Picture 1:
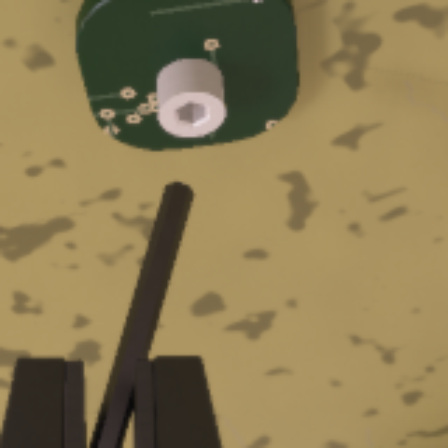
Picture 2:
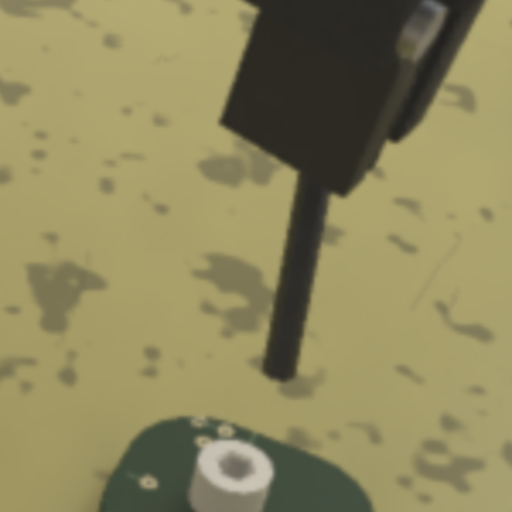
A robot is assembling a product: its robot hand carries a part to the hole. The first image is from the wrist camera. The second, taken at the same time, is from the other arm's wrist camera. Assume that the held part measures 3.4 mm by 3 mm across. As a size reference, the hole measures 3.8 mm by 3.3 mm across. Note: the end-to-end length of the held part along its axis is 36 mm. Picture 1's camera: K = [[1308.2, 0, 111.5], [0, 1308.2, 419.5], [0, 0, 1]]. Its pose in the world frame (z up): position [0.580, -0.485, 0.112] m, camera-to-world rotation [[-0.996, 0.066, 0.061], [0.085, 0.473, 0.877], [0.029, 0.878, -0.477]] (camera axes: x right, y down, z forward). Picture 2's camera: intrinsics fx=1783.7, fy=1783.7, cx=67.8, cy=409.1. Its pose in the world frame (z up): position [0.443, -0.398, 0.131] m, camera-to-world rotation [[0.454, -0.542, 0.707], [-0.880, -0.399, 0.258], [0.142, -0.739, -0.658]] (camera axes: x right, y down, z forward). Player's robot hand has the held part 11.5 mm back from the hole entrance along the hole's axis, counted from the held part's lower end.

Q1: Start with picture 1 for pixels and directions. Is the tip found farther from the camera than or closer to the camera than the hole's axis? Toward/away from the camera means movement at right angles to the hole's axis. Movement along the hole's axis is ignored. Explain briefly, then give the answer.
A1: Picture 1: tip at x=180, y=188, hole at x=192, y=115
Picture 2: tip at x=277, y=376, hole at x=235, y=465
Let g be the gap along the axis, d the offset away from picture 1's camera, and s the offset to the right in picture 1
s ≈ -1.9 mm
In picture 1 it looks 7.8 mm out along the axis: 0.75 g + 0.66 d + 0.01 s = 7.8
In picture 2 it looks 1.6 mm across the axis (right is positive): -0.98 d - 0.21 s = 1.6
Solving: g = 11.5 mm, d = -1.2 mm
Final answer: Closer

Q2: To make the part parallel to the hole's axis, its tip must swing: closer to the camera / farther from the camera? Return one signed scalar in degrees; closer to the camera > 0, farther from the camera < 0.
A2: -9

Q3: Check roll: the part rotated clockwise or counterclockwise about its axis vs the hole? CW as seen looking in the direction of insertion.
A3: Counterclockwise

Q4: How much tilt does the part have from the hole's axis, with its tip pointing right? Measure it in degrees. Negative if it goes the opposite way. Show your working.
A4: Tip at x=180, y=188
30 mm back along its center line: x=108, y=436
If it were straight, that would be at x=196, y=424
The difference has a component of 90.4 px left
At about 9.73 px/mm, that's 90.4 / 9.73 = 9.3 mm
Its back end leans asin(9.3 / 30) = 18° that way, so its tip points right
Final answer: 18

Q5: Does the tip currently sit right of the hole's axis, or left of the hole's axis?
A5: Left
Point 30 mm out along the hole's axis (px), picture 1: x=208, y=333
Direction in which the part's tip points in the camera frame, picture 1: [0.27, -0.92, 0.29]
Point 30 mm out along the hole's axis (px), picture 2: x=302, y=231
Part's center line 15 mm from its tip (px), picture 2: x=305, y=232
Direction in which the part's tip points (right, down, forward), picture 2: [-0.13, 0.92, 0.36]
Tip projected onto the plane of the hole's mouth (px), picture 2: x=253, y=460
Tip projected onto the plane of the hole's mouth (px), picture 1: x=175, y=109
